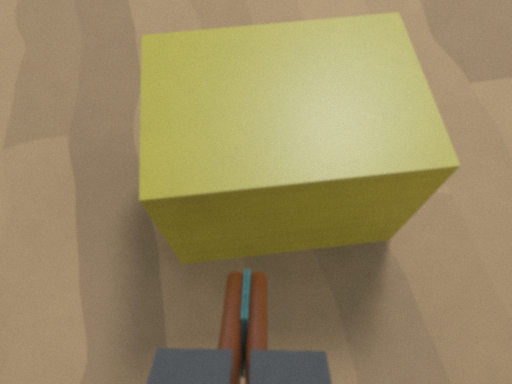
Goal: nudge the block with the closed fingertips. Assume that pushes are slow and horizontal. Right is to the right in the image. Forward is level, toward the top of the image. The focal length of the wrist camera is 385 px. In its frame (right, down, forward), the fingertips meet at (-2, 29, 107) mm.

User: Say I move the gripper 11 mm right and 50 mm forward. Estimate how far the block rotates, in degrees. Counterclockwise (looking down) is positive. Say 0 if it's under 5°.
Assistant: 0

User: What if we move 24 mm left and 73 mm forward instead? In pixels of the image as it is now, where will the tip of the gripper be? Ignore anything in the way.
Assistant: (182, 88)

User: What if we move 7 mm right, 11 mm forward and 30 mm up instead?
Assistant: (275, 221)

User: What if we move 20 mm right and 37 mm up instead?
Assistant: (349, 260)
